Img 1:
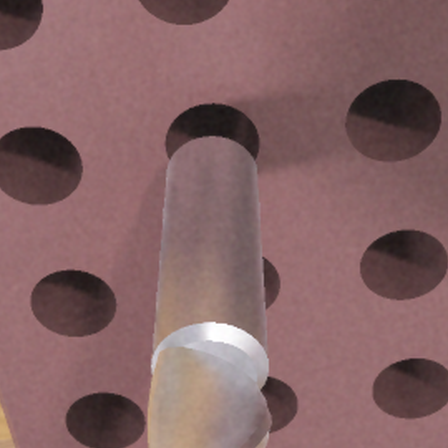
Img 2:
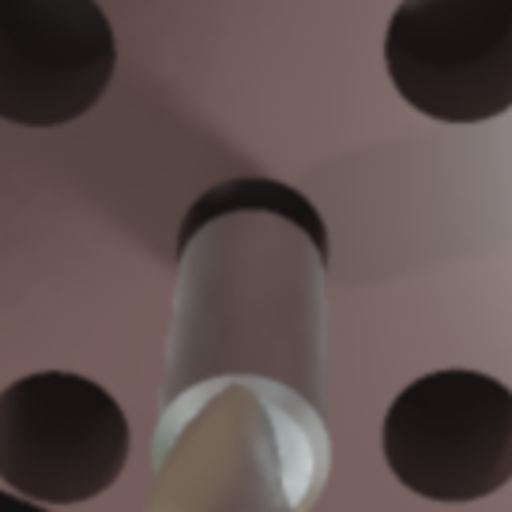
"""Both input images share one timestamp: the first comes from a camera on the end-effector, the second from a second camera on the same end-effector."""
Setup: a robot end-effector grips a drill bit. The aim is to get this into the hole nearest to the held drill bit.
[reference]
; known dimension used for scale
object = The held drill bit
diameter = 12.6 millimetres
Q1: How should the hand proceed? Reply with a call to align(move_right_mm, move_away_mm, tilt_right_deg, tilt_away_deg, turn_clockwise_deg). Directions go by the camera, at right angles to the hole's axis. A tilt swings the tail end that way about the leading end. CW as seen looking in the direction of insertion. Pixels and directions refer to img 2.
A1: align(0.0, 0.0, 0, 0, 0)
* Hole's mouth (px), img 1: (212,144)
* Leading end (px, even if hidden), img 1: (212,170)
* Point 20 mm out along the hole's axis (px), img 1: (212,225)
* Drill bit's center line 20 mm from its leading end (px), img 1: (211,258)
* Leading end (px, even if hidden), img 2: (251,274)
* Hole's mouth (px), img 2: (252,249)
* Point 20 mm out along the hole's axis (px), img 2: (247,326)
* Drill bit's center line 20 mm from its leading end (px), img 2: (246,358)
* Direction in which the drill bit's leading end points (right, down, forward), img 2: [0.00, -0.42, 0.91]
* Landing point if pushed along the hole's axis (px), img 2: (253,249)
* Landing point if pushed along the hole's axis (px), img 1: (212,144)
